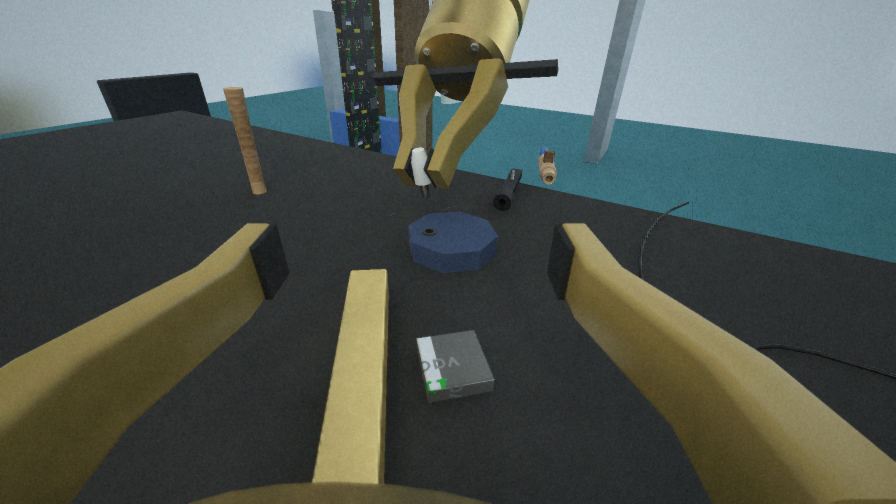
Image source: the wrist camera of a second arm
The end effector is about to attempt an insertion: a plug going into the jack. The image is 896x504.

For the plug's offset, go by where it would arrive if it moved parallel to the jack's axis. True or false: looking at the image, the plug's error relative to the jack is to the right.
False

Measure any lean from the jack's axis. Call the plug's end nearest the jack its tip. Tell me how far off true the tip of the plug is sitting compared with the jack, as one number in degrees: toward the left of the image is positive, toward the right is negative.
-9°

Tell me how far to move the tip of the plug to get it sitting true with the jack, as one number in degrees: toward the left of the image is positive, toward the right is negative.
9°

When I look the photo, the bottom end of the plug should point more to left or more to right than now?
left
